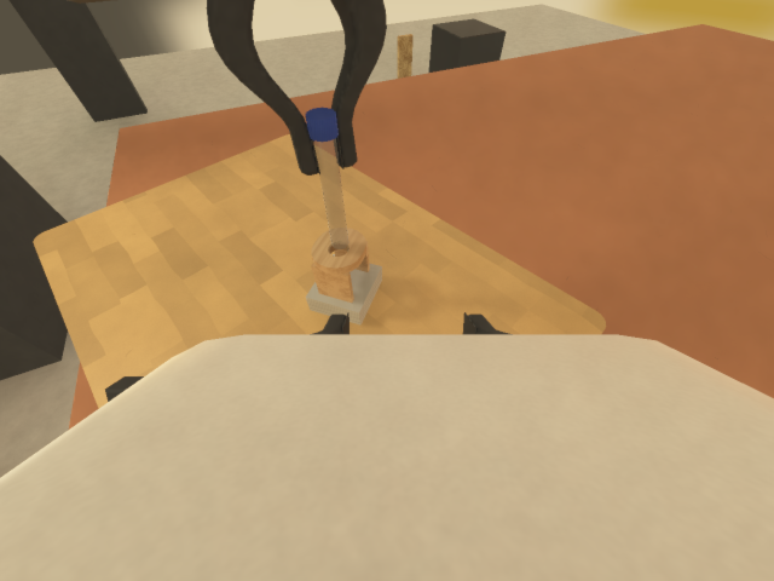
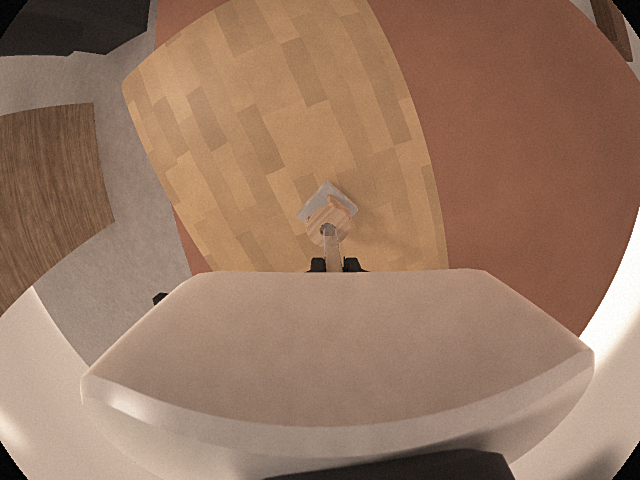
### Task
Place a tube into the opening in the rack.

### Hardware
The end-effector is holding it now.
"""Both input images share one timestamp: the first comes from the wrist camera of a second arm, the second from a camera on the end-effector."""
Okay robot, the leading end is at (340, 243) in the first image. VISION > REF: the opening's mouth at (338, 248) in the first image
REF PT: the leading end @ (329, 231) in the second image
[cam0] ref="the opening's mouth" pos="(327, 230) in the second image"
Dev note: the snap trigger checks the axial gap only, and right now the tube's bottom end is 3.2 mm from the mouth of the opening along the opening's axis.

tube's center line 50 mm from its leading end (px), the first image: (327, 161)
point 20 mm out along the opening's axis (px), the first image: (333, 221)
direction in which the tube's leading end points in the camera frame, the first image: [0.00, 0.63, 0.78]
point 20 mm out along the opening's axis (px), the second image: (328, 242)
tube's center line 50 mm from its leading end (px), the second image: (334, 269)
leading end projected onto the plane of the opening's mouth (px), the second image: (329, 230)
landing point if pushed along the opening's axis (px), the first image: (341, 247)
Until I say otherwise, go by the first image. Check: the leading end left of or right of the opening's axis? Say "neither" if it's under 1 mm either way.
right
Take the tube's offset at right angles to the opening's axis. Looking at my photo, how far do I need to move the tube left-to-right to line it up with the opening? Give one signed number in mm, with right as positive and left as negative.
-1.5 mm
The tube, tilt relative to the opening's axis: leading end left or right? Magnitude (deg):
left, 1°
